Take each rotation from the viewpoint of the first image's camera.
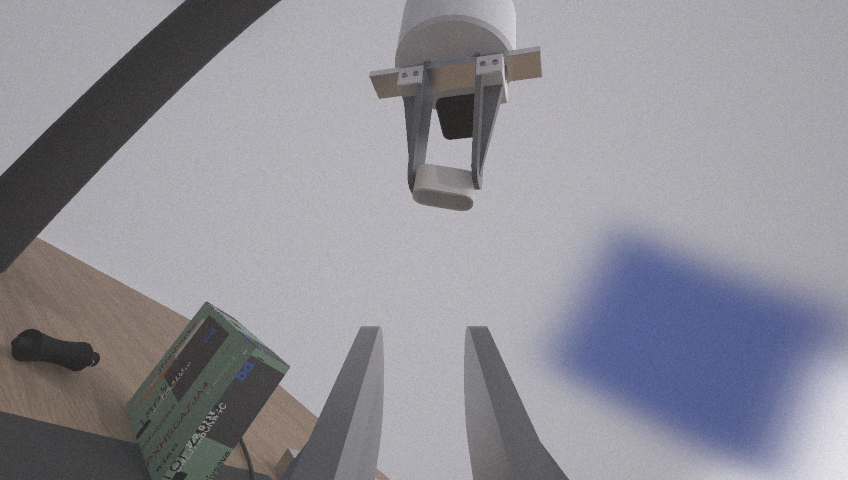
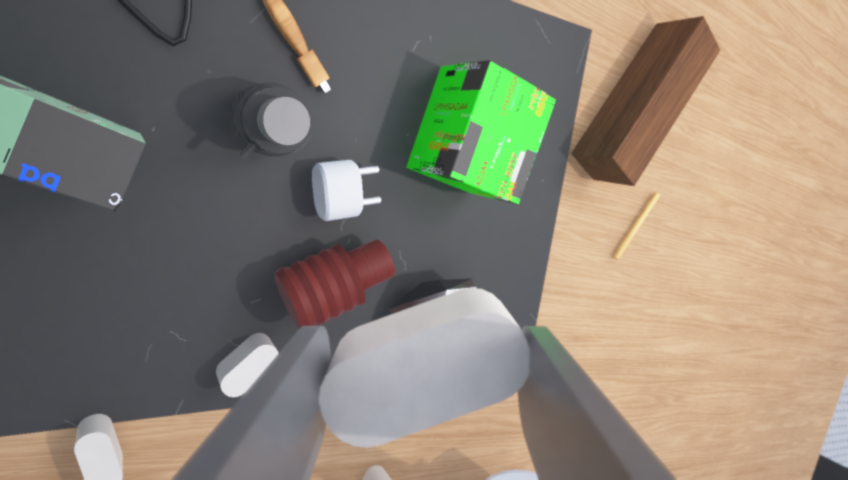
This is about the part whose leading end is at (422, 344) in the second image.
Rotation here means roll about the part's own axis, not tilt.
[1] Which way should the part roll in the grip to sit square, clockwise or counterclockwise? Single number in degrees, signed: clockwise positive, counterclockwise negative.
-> -20
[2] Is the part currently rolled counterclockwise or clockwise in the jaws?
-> clockwise
